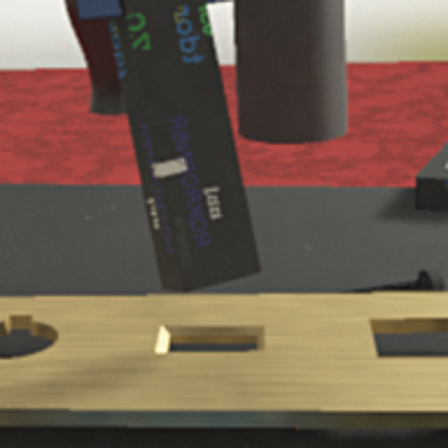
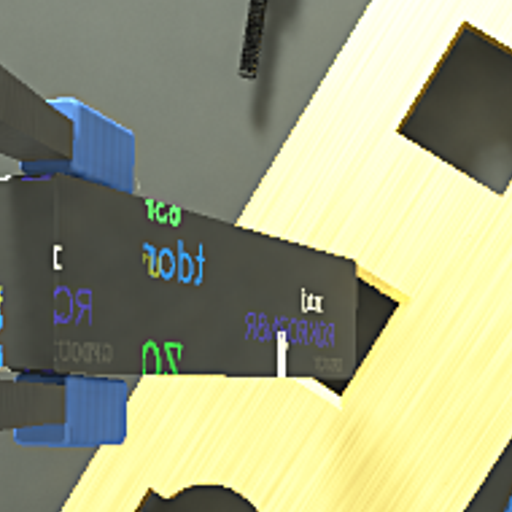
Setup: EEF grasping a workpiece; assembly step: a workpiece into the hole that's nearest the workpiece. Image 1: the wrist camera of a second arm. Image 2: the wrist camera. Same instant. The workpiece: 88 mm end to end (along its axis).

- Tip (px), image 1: [211, 281]
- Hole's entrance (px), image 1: [211, 338]
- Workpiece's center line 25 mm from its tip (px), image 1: [192, 187]
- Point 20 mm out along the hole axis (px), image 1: [208, 265]
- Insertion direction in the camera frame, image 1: [0.07, 0.98, 0.20]
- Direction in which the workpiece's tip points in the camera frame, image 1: [0.20, 0.98, -0.01]
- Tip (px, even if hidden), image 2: [326, 320]
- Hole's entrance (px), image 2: [341, 332]
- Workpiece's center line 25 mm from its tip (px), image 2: [266, 311]
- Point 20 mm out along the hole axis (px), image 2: [323, 322]
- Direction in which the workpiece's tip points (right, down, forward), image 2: [0.37, -0.06, 0.93]
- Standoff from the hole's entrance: 0.0153 m
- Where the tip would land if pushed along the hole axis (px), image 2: [340, 327]
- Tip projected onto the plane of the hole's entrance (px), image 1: [214, 337]
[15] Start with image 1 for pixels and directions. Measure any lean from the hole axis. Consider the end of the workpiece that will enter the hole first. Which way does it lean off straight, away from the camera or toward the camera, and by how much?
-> Toward the camera, 11°
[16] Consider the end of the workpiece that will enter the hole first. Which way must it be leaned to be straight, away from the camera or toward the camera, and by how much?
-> Away from the camera, 11°
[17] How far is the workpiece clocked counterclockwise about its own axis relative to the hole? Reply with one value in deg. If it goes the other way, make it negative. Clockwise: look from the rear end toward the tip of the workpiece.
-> 31
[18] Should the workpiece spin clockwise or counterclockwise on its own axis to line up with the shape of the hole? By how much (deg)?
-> 31° clockwise
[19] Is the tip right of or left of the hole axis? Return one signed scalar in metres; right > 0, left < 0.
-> 0.0007
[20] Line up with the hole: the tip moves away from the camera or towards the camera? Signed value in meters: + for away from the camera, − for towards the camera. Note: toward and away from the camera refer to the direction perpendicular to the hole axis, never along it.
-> -0.0008
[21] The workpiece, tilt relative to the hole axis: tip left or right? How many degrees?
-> 9° right
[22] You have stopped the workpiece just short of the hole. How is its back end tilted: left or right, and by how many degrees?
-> Left, 9°
